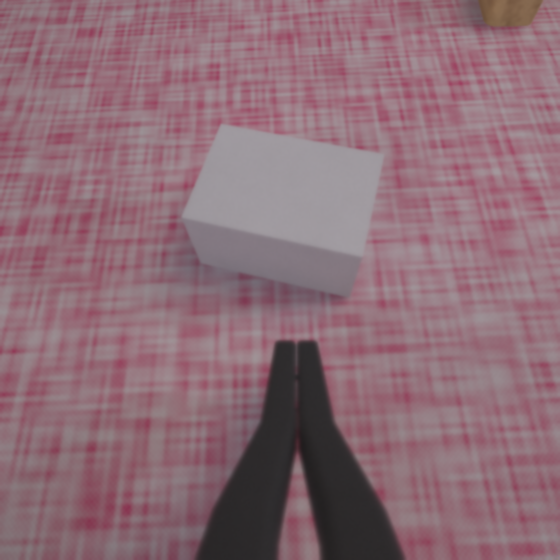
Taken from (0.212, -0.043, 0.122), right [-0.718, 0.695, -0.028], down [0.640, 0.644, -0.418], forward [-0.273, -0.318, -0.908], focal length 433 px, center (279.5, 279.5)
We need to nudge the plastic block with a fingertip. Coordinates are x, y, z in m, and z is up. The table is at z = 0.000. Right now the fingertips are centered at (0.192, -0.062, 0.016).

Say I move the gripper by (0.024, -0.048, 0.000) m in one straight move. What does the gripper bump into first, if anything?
Nothing
